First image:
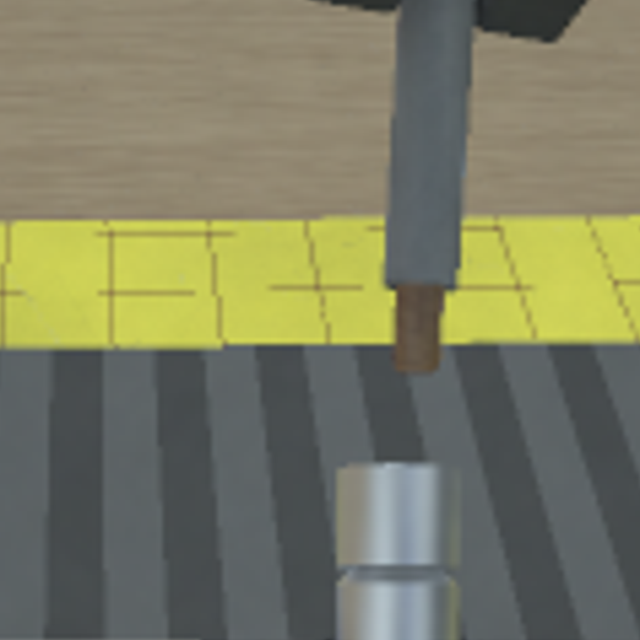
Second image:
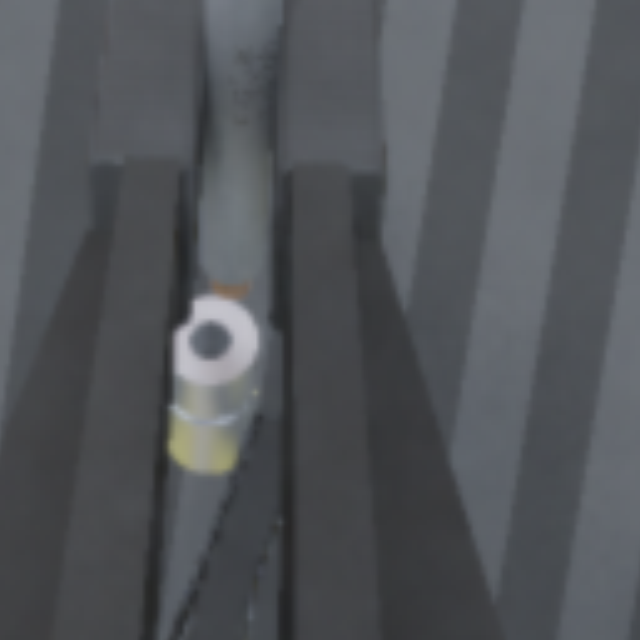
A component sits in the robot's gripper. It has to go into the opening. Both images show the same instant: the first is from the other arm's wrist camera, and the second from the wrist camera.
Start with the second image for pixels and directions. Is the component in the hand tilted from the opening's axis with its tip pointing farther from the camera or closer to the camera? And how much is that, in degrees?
Farther, 5.6°
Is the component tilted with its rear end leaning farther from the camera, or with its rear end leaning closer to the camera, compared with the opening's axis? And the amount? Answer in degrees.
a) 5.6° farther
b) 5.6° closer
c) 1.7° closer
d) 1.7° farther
b
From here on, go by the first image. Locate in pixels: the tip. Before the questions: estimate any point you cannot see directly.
(415, 372)
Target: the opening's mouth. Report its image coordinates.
(398, 471)
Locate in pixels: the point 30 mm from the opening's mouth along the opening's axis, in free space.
(402, 132)
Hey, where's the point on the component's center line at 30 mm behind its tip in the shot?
(435, 28)
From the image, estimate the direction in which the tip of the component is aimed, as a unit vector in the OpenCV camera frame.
[-0.06, 0.99, 0.09]
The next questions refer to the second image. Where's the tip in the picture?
(231, 286)
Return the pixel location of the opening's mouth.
(210, 340)
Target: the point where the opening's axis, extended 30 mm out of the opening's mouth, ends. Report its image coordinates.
(211, 195)
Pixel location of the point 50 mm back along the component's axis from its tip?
(242, 49)
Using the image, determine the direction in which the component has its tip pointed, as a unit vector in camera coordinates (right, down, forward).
[-0.06, 0.61, 0.79]
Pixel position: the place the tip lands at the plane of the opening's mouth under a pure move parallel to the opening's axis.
(230, 327)
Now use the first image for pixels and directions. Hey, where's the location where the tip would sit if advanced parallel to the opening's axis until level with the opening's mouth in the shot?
(414, 474)
